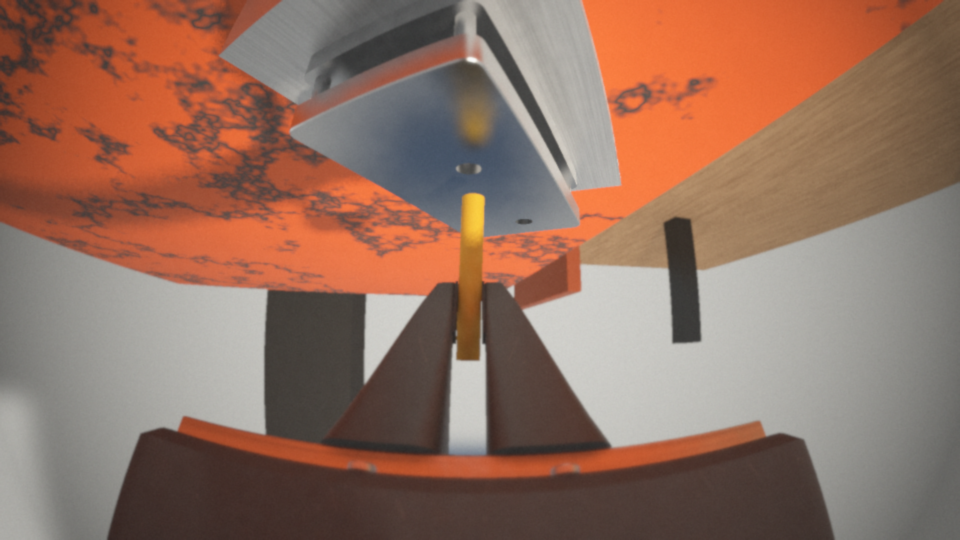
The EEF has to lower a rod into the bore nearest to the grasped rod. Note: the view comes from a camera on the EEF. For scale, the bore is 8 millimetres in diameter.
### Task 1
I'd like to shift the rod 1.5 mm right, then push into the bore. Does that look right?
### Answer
No. That move goes the wrong way. Move the rod 1.5 mm left. Then push it straight in.
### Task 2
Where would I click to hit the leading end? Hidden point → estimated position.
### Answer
(473, 197)
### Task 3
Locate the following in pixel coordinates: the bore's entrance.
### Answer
(468, 168)
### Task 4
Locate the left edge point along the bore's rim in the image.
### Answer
(456, 168)
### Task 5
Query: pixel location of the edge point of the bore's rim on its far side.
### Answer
(468, 174)
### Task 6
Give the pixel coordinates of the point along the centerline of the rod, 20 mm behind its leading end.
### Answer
(471, 261)
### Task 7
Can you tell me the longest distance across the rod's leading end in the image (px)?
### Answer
22
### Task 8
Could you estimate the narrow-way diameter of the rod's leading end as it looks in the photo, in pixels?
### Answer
8
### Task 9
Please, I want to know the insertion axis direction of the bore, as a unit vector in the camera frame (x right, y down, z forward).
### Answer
[0.00, -0.98, 0.19]
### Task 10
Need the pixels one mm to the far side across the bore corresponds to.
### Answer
1.4
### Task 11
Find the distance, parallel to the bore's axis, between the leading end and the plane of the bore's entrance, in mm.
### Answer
9.8 mm
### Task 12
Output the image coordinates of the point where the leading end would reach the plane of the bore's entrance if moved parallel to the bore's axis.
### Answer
(473, 169)
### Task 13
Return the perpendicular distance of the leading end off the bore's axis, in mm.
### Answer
1.5
